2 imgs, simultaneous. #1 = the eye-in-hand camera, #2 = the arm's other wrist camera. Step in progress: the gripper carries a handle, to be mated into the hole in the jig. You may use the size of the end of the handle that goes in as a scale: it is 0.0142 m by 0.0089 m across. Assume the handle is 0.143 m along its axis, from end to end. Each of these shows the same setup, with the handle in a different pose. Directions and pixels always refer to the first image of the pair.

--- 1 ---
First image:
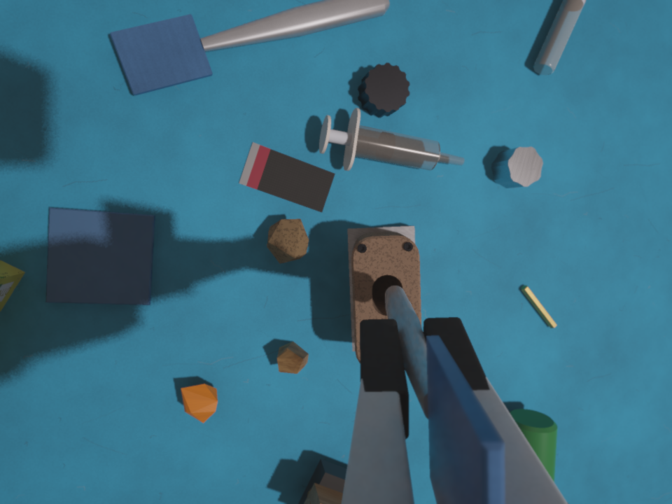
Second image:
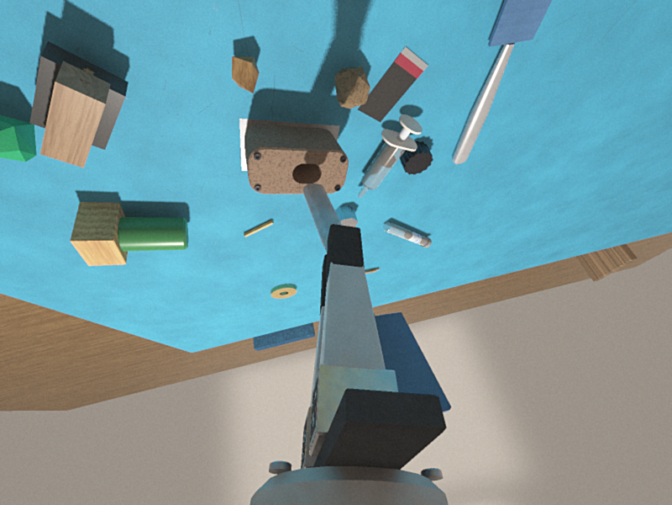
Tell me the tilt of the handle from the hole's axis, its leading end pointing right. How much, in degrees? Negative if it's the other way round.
0.0
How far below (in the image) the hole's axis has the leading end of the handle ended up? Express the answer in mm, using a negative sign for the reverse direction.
-0.9
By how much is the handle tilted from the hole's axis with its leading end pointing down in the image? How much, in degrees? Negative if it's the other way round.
0.0
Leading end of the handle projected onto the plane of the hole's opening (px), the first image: (392,293)
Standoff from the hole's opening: 13.0 mm

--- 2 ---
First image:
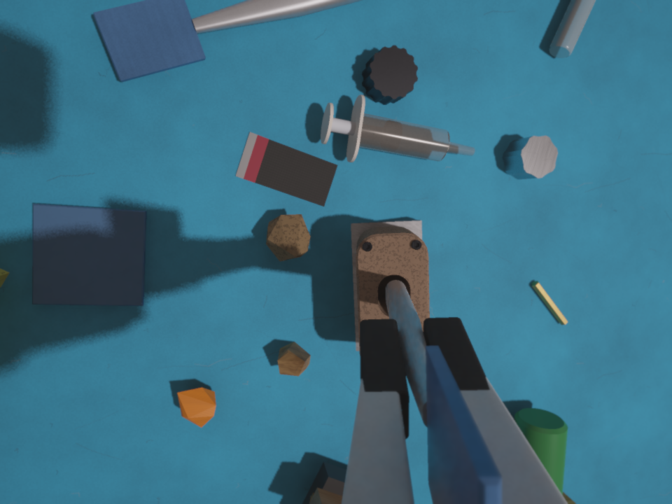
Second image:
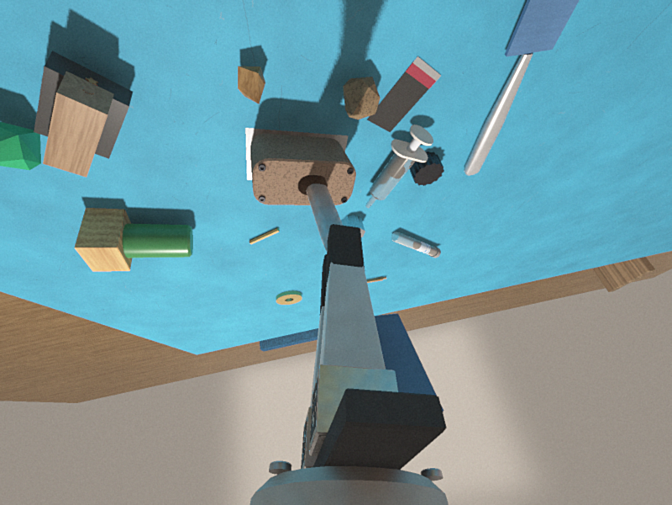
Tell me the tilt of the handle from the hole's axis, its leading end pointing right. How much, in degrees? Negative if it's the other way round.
0.3
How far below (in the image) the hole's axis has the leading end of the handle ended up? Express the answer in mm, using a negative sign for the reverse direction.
-1.7
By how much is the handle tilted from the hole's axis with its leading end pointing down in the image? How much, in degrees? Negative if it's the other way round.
-0.4
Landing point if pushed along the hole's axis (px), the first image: (394,292)
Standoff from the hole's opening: 2.0 mm

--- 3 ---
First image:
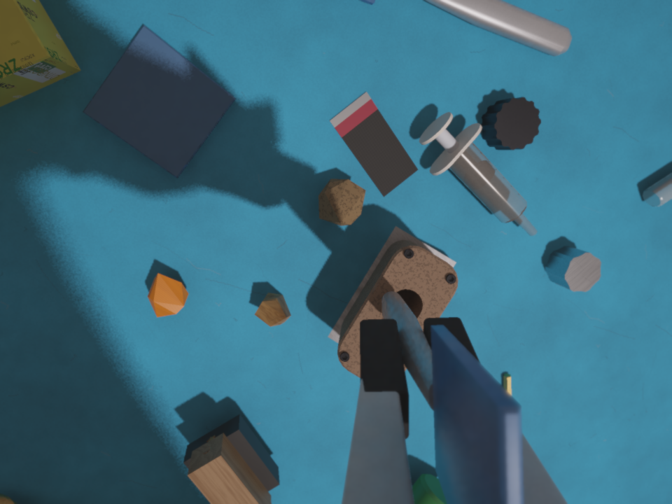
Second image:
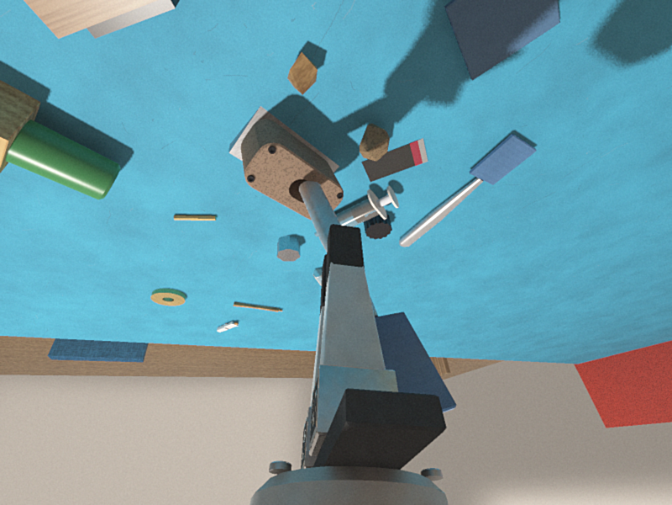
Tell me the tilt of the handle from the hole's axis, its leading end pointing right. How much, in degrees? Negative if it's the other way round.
-1.4
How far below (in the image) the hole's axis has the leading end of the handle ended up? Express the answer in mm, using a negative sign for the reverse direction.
-2.3
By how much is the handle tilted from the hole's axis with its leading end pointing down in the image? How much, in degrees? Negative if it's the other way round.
2.4
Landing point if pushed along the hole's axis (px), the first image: (390,305)
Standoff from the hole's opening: 1.0 mm

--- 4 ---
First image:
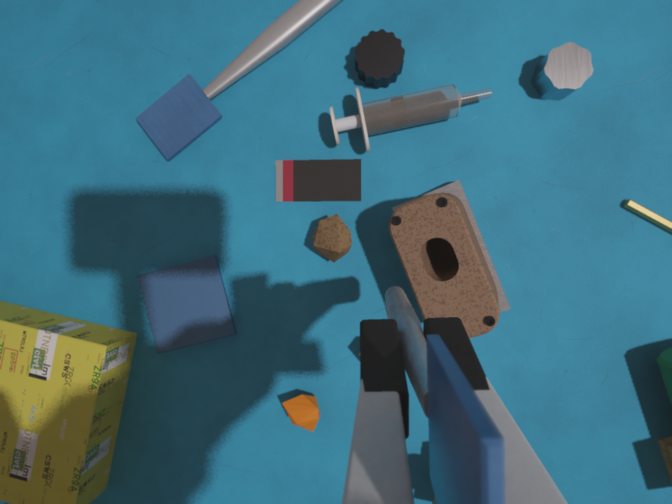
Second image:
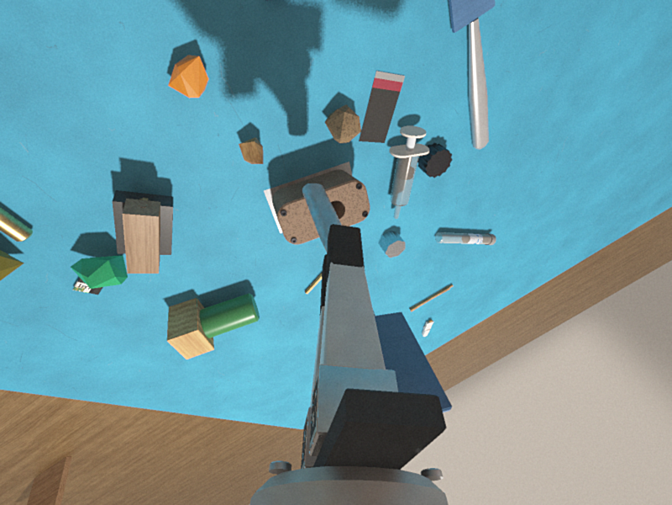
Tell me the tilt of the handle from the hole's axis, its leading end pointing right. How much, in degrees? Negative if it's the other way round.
-16.2
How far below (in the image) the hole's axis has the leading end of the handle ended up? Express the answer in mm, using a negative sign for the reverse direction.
18.5
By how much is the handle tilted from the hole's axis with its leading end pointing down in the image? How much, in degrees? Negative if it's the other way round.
2.9
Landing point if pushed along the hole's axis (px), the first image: (397,296)
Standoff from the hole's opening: 7.3 mm

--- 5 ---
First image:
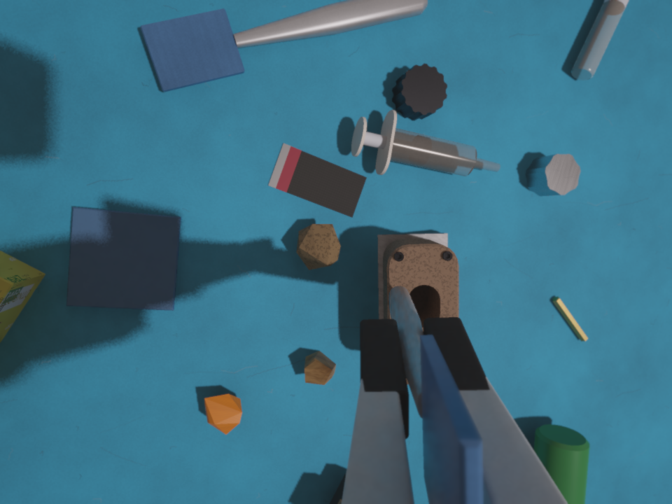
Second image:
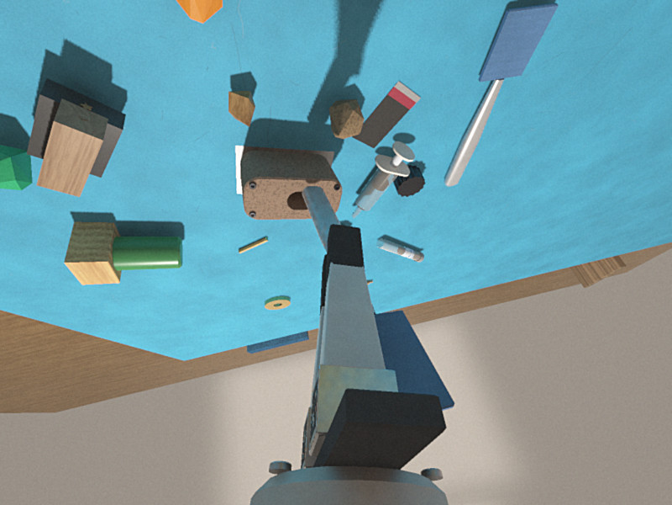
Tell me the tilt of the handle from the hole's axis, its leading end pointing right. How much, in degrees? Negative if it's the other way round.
1.7
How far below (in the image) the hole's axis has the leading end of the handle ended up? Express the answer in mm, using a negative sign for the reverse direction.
-4.0
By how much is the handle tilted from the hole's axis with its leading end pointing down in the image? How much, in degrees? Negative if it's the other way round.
-0.2
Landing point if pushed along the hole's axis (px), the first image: (397,297)
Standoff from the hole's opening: 5.1 mm

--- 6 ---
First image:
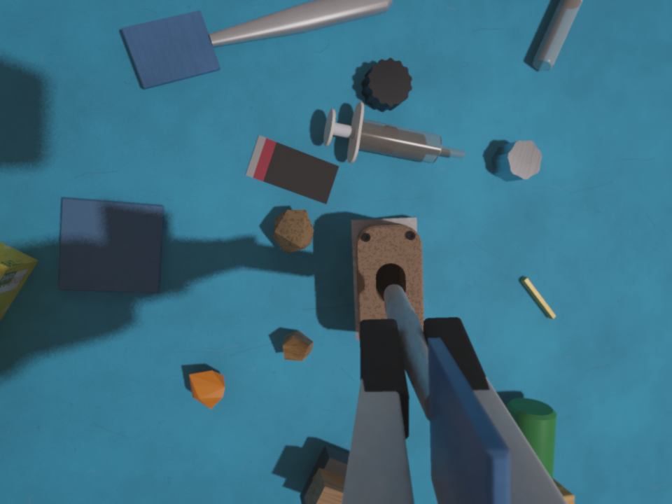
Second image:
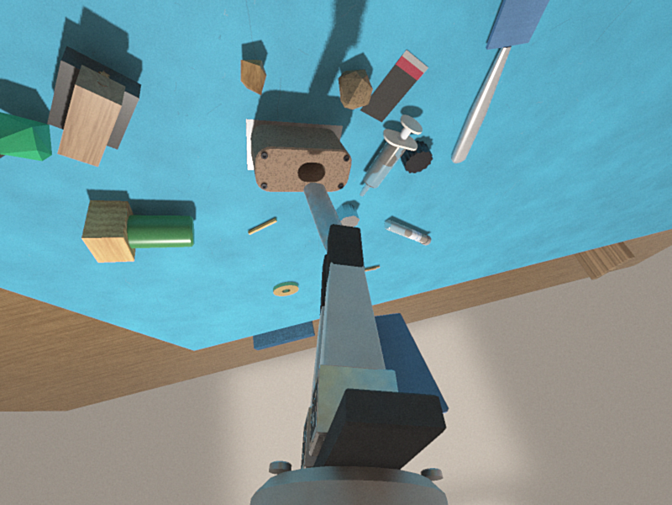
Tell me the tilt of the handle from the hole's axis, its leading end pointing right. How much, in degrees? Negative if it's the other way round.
-0.4
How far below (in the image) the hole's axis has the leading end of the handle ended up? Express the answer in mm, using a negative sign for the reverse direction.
3.5
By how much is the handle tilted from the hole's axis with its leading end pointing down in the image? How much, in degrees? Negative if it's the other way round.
-0.8
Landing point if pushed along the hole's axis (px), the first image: (390,290)
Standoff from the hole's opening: 19.2 mm
